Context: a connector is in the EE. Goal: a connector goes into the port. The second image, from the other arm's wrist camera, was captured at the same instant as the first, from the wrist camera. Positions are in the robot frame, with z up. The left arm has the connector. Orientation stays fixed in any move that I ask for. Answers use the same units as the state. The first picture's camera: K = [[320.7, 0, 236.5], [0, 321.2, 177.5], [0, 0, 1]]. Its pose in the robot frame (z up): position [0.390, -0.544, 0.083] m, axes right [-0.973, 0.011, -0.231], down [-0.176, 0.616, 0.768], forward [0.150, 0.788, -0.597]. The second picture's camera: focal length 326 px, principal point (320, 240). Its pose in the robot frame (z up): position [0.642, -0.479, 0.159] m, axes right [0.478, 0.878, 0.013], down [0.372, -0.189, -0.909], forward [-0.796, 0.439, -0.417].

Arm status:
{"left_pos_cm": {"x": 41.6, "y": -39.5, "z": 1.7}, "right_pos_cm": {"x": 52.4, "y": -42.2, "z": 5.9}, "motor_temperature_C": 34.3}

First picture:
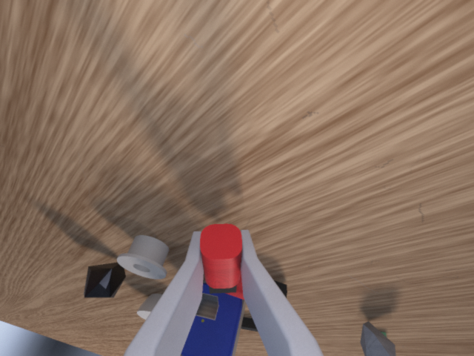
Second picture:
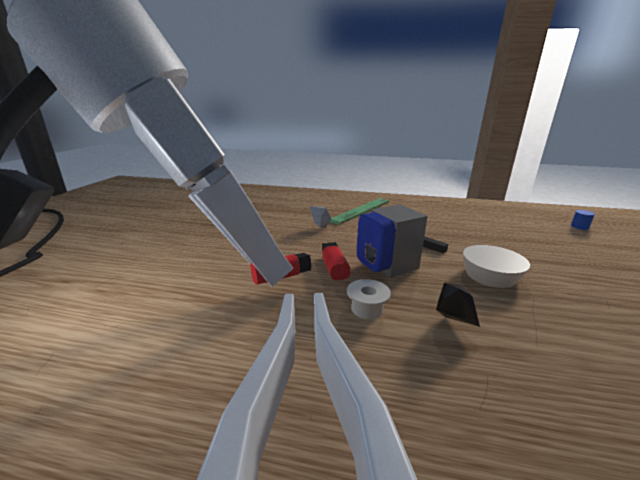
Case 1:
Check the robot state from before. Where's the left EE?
{"x": 41.6, "y": -39.5, "z": 1.7}

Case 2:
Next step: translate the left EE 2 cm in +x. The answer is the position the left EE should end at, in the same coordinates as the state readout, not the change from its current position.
{"x": 43.6, "y": -39.5, "z": 1.7}

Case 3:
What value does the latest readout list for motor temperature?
34.3 C
